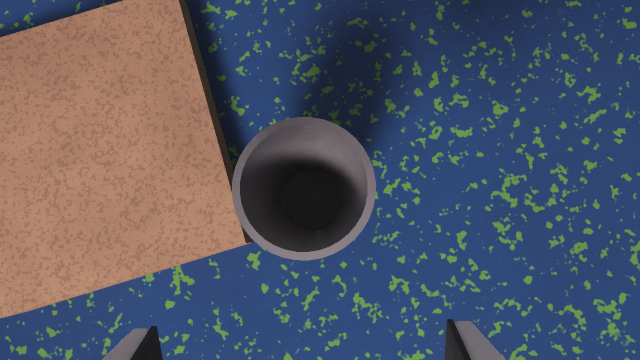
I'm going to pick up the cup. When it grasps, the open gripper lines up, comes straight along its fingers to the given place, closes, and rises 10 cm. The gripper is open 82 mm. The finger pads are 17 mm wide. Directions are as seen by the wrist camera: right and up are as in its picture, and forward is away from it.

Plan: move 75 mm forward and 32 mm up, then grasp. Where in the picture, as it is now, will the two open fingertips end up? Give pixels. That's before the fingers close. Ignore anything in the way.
(222, 218) and (396, 212)

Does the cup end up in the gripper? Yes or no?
Yes
